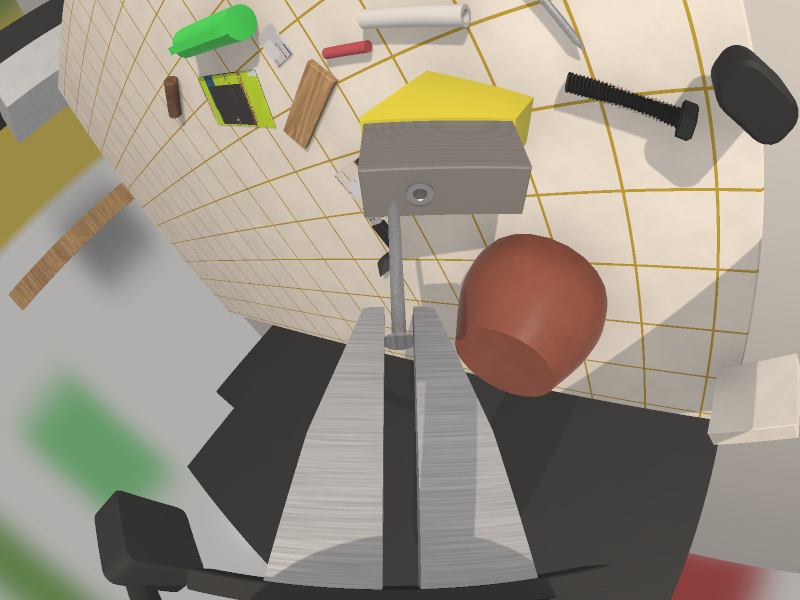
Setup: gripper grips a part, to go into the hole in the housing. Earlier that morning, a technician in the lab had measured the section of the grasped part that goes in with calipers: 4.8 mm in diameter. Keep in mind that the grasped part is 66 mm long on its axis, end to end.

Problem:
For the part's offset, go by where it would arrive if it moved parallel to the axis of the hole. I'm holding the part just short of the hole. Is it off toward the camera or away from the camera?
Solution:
It's off toward the camera.

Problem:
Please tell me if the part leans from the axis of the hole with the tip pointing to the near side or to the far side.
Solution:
near side

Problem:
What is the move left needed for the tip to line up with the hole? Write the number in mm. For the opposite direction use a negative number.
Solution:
-12

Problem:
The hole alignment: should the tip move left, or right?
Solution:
right

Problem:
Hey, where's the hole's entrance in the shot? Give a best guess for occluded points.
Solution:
[420, 194]

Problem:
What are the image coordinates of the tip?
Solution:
[393, 200]

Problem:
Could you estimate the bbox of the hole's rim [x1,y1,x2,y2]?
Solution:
[413, 189, 427, 199]

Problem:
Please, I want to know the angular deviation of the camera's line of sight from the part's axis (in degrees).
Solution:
43

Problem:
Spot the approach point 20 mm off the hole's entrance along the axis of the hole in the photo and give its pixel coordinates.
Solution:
[422, 225]

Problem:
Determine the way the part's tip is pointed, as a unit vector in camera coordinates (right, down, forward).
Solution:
[-0.03, -0.83, 0.55]

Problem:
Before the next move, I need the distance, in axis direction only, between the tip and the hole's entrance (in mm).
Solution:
10

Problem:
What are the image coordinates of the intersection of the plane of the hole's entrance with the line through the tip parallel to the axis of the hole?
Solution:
[393, 185]

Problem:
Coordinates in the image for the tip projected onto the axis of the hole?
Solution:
[421, 210]

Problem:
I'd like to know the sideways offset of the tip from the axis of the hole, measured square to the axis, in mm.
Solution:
13
